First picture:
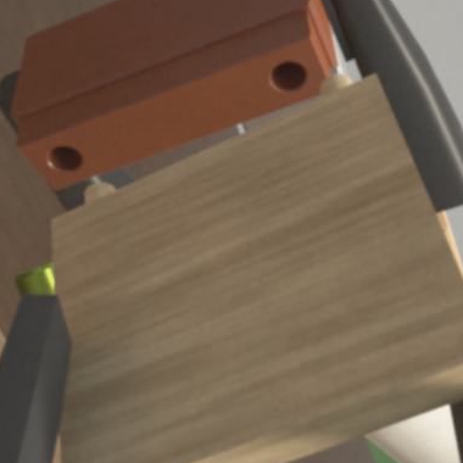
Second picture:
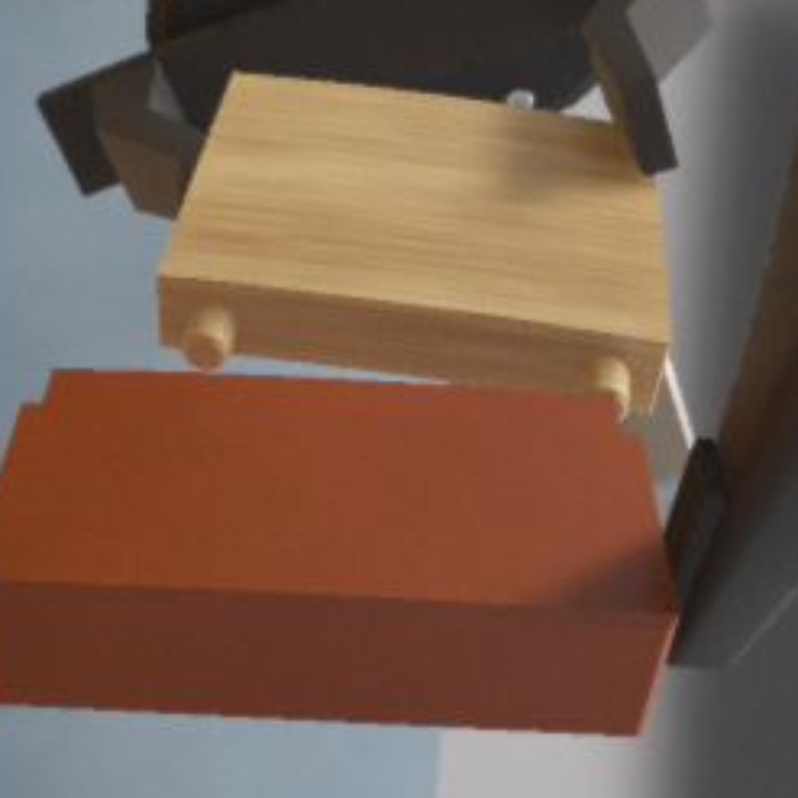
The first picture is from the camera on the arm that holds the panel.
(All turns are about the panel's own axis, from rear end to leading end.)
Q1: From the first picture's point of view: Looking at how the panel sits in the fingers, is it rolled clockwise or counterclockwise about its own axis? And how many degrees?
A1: counterclockwise, 23.4°

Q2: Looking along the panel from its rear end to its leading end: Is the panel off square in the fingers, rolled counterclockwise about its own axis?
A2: yes

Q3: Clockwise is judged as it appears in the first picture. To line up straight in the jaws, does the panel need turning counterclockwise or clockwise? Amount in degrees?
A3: clockwise, 23.4°
